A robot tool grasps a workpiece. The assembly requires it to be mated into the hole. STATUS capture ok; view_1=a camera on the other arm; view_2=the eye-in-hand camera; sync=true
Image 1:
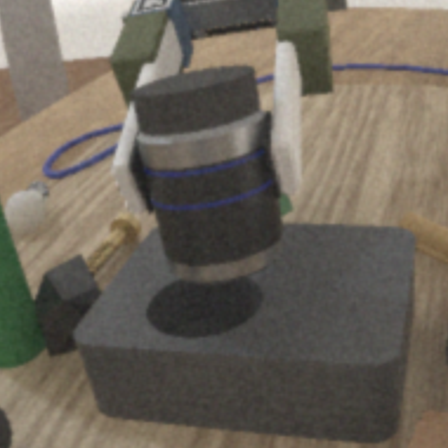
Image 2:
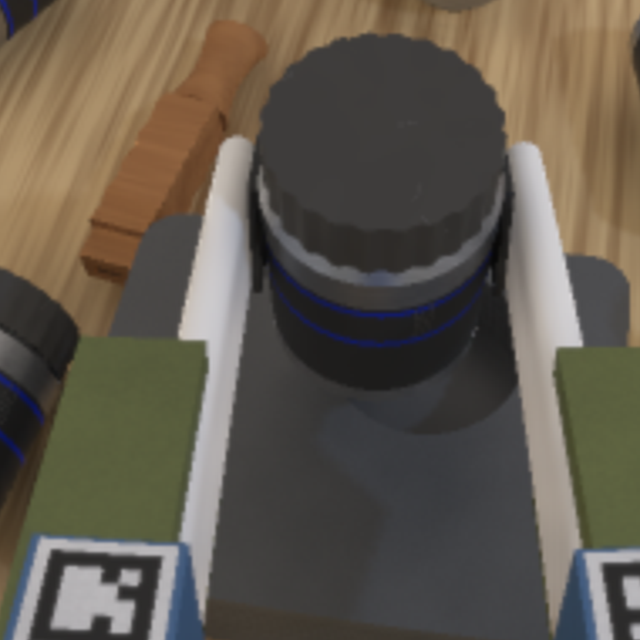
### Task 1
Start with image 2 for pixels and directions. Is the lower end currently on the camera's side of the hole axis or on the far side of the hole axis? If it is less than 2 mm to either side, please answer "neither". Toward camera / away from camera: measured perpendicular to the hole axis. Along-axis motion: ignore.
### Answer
neither
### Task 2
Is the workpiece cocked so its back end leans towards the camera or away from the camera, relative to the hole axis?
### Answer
Towards
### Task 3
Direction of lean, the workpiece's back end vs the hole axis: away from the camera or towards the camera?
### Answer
Towards
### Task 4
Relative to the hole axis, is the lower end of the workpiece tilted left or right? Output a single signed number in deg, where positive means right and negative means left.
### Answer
-4
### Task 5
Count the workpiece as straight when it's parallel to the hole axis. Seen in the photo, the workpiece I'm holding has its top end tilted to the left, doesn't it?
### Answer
No
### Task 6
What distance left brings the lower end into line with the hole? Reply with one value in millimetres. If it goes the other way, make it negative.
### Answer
-10.0
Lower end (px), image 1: (227, 258)
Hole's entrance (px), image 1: (204, 302)
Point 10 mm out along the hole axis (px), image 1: (199, 277)
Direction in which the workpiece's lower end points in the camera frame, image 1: [0.13, 0.83, 0.54]
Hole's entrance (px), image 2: (428, 346)
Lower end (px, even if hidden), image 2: (375, 312)
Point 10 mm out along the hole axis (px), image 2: (427, 321)
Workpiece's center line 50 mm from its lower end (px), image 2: (381, 162)
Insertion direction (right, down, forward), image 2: [0.05, 0.62, 0.78]
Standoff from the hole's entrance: 15.9 mm
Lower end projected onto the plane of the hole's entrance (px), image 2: (379, 353)
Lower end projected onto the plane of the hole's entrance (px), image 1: (233, 299)
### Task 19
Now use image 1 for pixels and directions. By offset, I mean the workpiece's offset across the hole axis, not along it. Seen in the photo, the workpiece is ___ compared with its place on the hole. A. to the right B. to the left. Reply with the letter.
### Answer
A
